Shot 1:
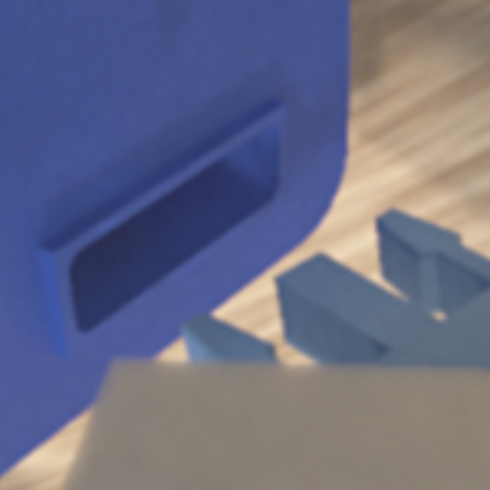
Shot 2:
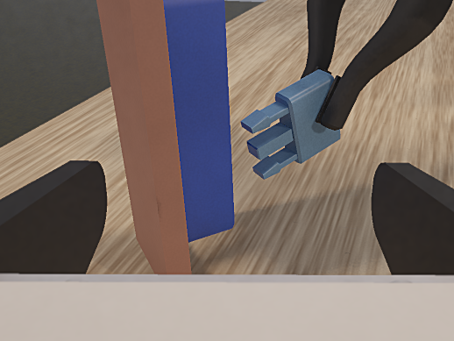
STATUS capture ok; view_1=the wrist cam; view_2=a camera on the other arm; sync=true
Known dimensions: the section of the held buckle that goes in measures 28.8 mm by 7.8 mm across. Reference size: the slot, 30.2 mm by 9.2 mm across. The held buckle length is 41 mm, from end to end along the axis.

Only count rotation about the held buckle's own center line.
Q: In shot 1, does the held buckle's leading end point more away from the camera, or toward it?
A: Away

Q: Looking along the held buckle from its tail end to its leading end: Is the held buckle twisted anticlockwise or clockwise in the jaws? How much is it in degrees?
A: Anticlockwise, 1 degree
